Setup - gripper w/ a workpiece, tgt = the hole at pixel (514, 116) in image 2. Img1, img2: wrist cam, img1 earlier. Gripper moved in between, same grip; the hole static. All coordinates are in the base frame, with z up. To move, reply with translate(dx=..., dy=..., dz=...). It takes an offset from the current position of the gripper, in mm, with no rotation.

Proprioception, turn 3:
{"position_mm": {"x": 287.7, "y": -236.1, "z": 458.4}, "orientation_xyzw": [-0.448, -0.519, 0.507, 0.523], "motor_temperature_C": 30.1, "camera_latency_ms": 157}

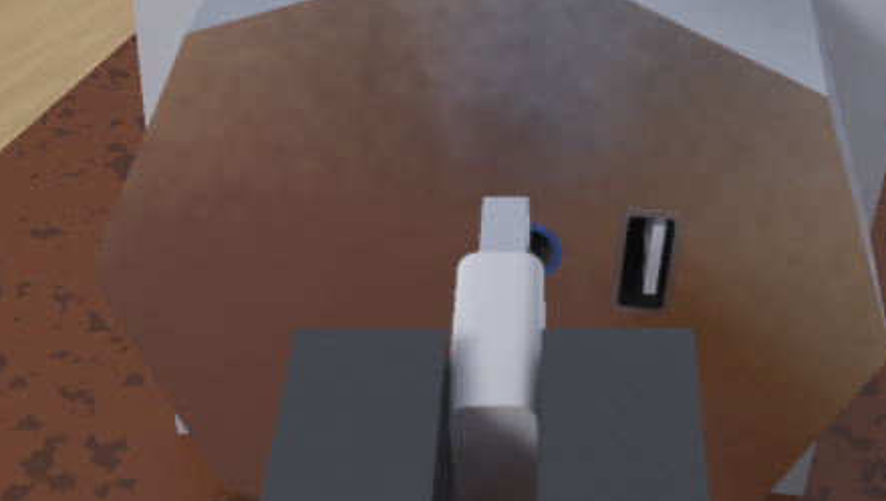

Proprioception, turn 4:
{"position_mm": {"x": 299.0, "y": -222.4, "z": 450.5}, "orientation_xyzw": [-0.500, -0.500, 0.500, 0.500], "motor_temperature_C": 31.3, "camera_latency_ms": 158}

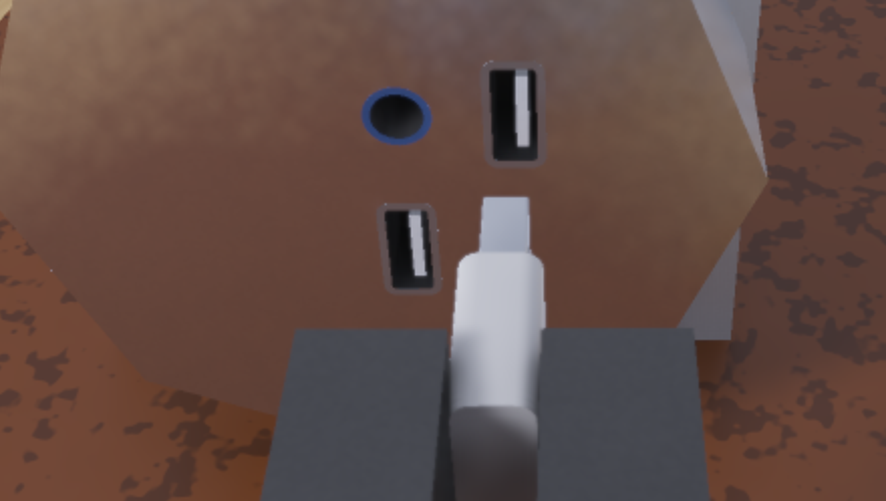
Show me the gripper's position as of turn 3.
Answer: {"x": 287.7, "y": -236.1, "z": 458.4}
